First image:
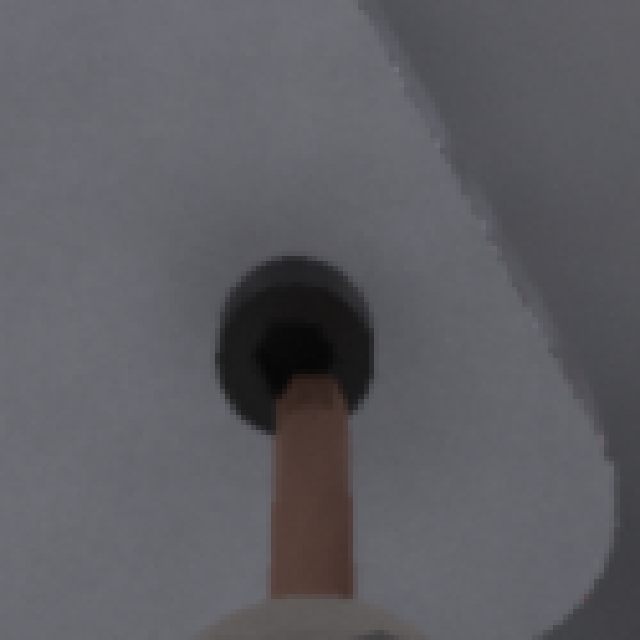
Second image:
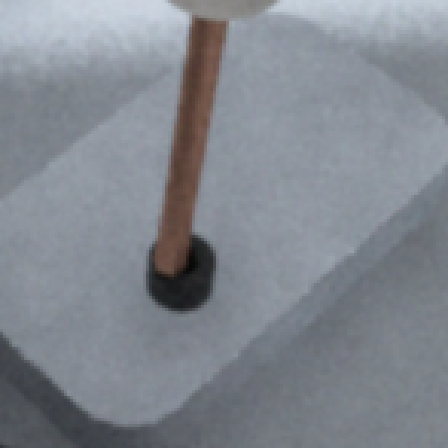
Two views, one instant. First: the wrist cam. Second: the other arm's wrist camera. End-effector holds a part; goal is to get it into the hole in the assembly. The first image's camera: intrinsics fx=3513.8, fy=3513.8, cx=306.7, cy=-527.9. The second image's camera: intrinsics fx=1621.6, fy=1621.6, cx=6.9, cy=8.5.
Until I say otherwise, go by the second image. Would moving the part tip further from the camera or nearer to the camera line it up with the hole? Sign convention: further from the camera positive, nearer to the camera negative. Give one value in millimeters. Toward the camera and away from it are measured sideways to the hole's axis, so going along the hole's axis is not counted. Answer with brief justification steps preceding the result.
The second image: tip at (169, 264), hole at (182, 259)
The first image: tip at (312, 406), hole at (295, 361)
Let g be the gap along the axis, d the offset away from the second image's camera, and s the offset to the right in the second image
s ≈ -2.2 mm
In the second image it looks -1.1 mm out along the axis: 0.56 g + 0.83 d + 0.01 s = -1.1
In the first image it looks 1.4 mm across the axis (right is positive): -0.93 d + 0.37 s = 1.4
Solving: g = 1.6 mm, d = -2.4 mm
=> 2.4
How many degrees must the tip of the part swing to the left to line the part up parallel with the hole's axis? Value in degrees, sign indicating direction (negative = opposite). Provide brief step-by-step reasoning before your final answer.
Tip at (169, 264)
50 mm back along its center line: (199, 78)
If it were straight, that would be at (188, 80)
The difference has a component of 11.0 px to the right
At about 6.62 px/mm, that's 11.0 / 6.62 = 1.7 mm
Its rear end leans asin(1.7 / 50) = 2° that way, so its tip points to the left
=> -2
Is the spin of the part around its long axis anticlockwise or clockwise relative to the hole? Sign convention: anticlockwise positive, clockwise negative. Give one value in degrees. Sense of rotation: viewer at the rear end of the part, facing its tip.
-3
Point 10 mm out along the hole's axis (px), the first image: (294, 401)
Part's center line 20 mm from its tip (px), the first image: (312, 484)
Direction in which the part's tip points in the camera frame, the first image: [0.00, -0.01, 1.00]
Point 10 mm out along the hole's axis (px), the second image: (186, 226)
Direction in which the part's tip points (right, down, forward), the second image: [-0.02, 0.68, 0.73]
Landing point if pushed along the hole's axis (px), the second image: (168, 269)
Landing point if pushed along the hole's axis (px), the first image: (312, 400)
